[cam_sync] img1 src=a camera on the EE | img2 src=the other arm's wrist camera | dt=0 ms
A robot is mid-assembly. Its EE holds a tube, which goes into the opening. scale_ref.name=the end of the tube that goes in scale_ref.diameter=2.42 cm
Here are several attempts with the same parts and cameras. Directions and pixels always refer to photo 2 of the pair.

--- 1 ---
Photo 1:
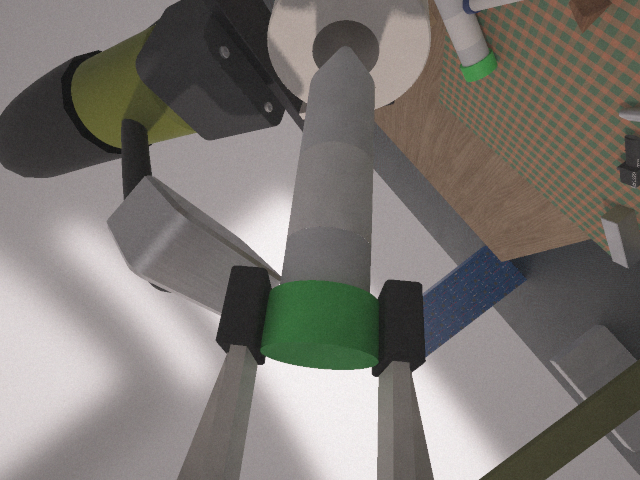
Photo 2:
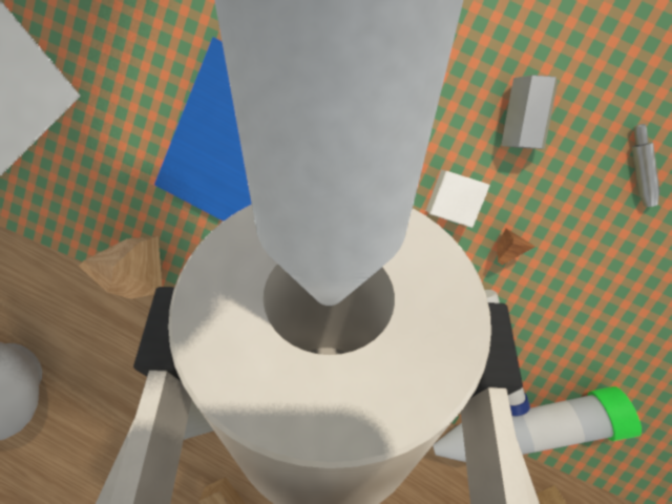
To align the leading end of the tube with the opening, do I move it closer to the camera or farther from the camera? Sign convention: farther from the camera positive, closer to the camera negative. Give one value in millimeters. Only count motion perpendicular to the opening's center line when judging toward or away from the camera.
0.0
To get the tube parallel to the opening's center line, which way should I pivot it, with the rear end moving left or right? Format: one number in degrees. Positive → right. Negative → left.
0.0
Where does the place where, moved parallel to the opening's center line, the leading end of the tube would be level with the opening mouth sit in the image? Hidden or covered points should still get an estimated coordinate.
(329, 293)

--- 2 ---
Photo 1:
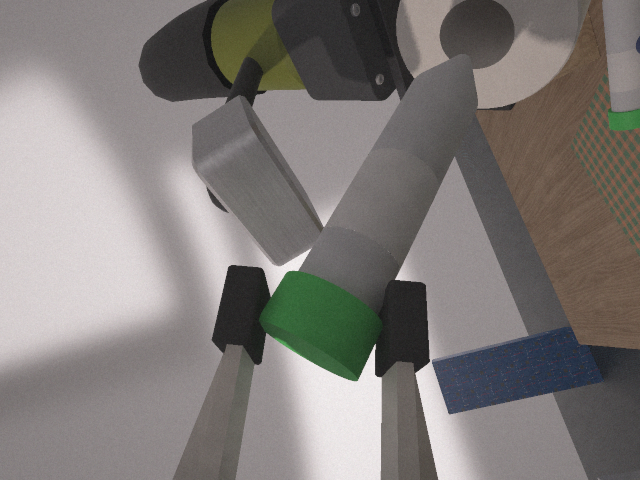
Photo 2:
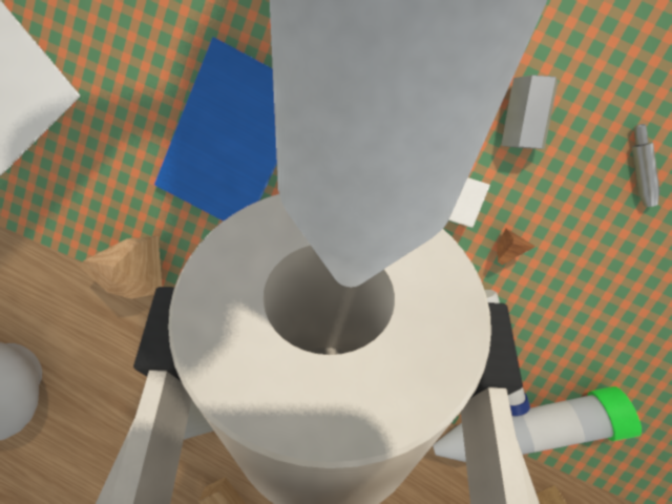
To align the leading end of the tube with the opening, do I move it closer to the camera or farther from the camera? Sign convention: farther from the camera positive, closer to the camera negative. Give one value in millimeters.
2.0
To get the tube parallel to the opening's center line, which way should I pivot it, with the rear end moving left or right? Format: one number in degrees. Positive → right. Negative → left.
-2.9
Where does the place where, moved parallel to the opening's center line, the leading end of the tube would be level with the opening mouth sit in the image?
(346, 302)

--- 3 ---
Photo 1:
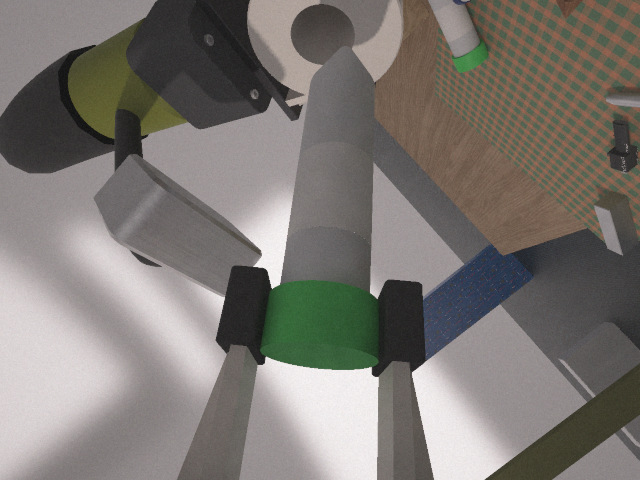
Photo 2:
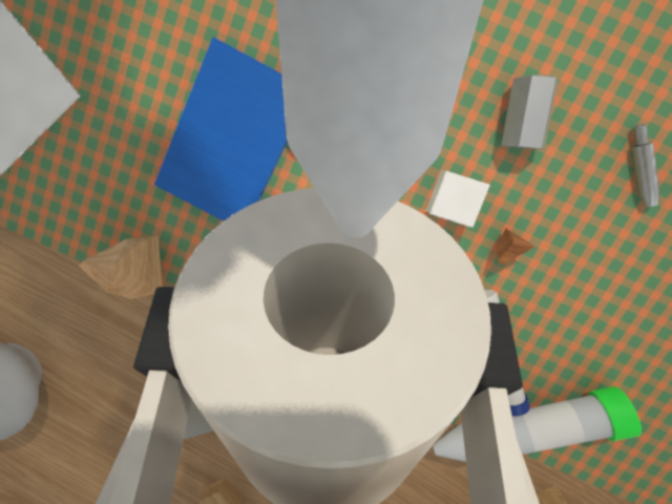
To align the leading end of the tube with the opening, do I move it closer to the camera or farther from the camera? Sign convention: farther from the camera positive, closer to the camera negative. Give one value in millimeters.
-9.1
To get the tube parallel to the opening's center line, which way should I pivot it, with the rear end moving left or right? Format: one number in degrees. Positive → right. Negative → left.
0.0
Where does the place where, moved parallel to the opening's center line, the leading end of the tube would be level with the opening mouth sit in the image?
(351, 259)

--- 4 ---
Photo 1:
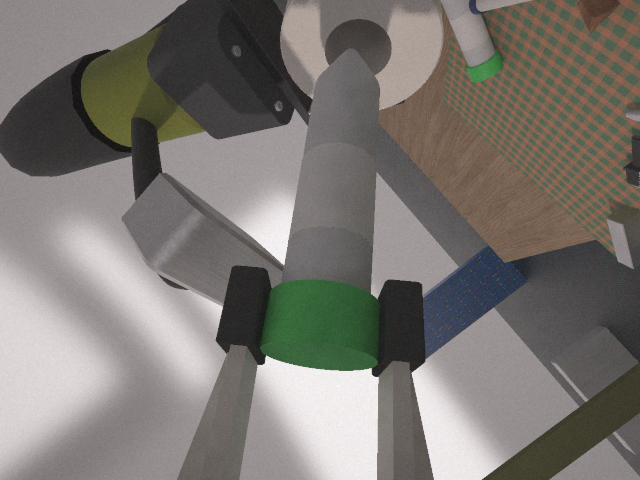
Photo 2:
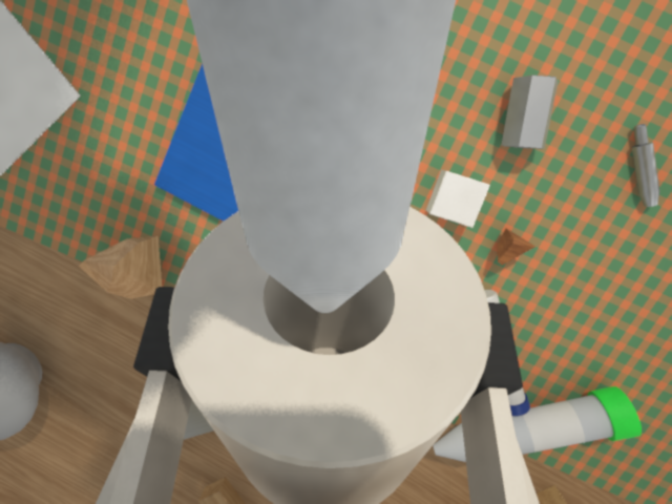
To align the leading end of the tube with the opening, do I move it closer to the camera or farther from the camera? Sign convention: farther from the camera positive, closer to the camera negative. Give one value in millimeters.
2.5
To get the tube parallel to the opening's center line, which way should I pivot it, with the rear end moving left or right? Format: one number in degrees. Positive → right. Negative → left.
0.8
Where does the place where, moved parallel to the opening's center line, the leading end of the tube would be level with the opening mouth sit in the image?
(325, 303)

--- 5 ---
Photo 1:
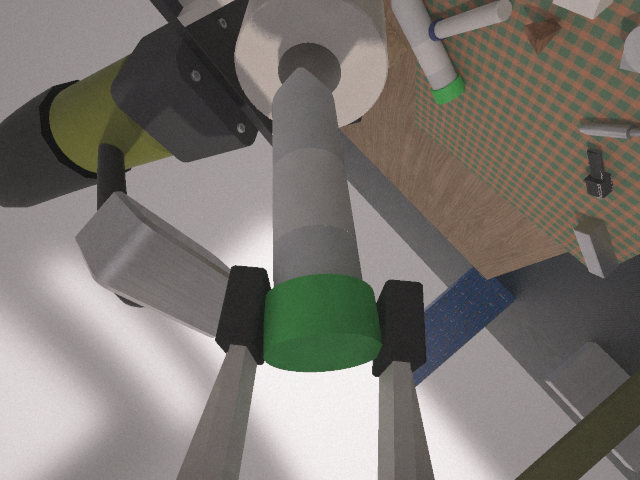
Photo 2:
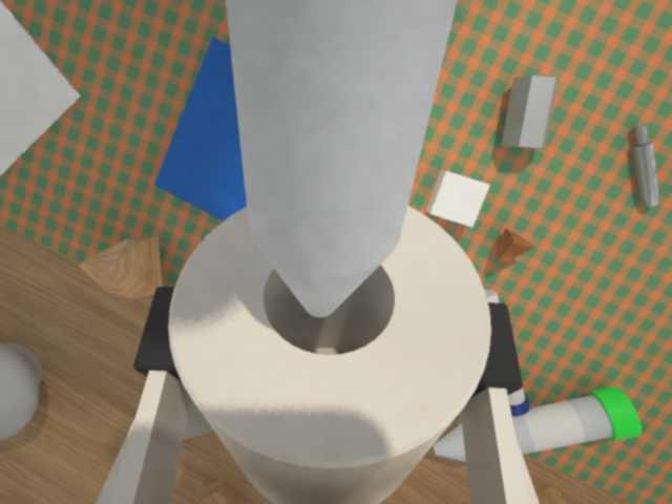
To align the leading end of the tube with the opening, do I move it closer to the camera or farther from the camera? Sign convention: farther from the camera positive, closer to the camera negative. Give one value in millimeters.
3.1
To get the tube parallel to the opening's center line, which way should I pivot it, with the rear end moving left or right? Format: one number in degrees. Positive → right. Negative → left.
-2.3
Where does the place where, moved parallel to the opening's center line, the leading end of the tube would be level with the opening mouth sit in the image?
(319, 306)
